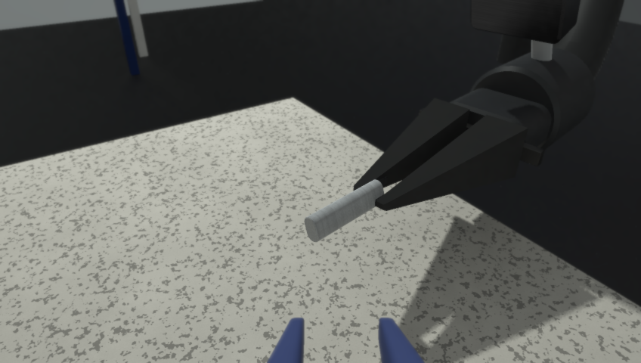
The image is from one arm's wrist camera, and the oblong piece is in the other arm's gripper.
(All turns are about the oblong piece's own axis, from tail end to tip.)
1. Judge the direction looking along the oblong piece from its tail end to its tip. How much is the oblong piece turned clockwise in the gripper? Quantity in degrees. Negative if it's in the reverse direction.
18
